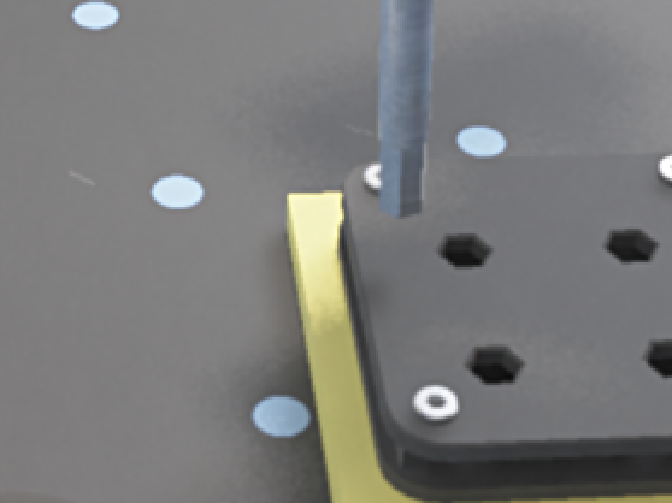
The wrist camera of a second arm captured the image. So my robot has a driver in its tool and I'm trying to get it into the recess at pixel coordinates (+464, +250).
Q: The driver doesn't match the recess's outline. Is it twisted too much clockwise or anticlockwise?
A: anticlockwise
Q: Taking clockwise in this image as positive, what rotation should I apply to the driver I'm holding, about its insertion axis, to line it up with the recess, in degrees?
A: +16.4°
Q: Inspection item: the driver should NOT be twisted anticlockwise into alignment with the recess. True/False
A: True
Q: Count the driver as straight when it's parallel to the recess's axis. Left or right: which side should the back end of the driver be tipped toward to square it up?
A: Right
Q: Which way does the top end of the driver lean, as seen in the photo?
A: Left
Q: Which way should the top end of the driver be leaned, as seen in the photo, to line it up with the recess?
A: Right
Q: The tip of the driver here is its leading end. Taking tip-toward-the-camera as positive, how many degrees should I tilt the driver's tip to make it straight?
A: -3.1 degrees
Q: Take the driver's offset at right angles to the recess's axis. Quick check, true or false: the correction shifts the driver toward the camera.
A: False
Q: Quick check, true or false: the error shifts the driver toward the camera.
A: True
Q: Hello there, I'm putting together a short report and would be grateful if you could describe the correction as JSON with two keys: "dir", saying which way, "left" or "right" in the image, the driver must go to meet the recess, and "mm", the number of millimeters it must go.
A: {"dir": "right", "mm": 8}
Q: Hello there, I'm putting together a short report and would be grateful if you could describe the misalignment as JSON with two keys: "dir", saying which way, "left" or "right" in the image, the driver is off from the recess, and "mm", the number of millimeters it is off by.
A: {"dir": "left", "mm": 8}
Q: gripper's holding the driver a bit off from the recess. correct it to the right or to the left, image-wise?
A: to the right
